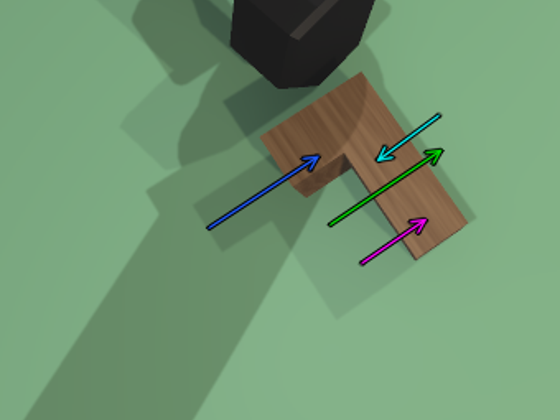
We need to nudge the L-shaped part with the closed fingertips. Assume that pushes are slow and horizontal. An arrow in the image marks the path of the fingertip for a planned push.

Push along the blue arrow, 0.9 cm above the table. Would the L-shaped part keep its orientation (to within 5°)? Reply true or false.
false
